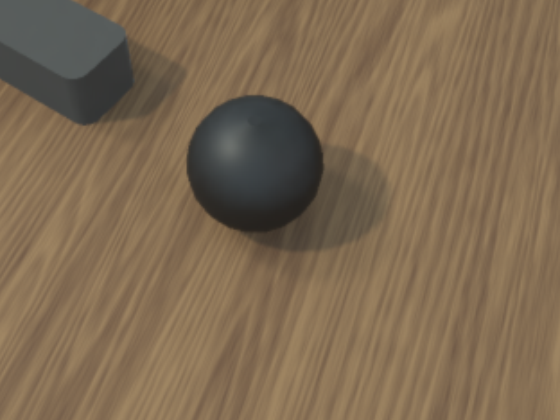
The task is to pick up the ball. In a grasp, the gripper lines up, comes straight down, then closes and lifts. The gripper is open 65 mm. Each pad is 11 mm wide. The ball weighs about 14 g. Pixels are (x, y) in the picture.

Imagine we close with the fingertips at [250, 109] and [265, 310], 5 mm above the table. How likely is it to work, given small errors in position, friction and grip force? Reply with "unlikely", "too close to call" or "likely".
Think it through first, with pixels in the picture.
Way in: clear.
The fingers overlap it by 31 mm from their tips.
Width at the pads: 35 mm
Once gripped, the pads press on it head-on.
Weight: about 14 g
Center of mass: [255, 163], 0 mm horizontally from the middle of where it's gripped
The pads can hold that.
Answer: likely
